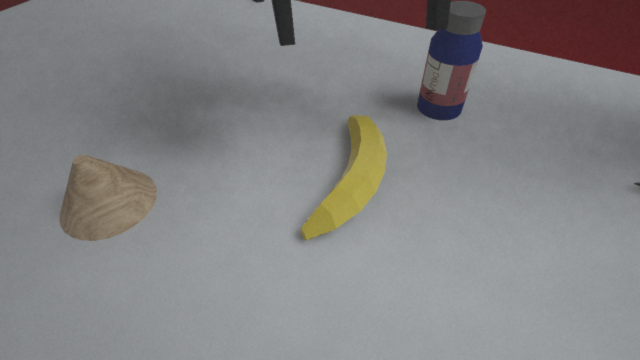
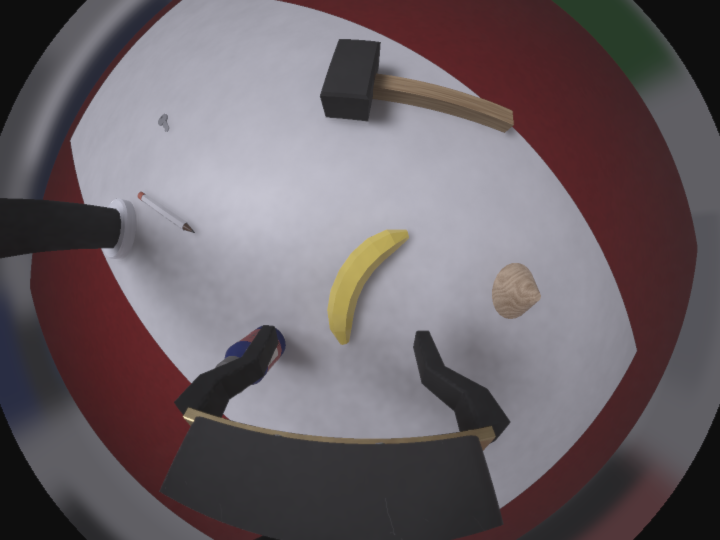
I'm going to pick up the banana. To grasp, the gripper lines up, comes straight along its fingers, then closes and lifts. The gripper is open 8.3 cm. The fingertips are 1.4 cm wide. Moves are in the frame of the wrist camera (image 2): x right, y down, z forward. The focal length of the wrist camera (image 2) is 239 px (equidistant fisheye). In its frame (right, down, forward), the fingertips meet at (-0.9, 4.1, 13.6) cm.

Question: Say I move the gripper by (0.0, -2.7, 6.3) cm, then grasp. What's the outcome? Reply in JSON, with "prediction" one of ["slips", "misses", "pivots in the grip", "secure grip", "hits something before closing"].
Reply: {"prediction": "misses"}

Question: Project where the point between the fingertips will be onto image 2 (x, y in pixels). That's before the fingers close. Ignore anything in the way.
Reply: (349, 286)

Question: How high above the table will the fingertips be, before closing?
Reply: 3.0 cm

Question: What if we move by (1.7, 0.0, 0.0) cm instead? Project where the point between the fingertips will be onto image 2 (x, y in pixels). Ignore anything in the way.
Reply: (373, 339)

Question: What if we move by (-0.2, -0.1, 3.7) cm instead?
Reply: (344, 324)

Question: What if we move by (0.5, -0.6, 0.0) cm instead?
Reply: (352, 330)

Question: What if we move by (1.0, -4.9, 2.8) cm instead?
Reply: (360, 258)
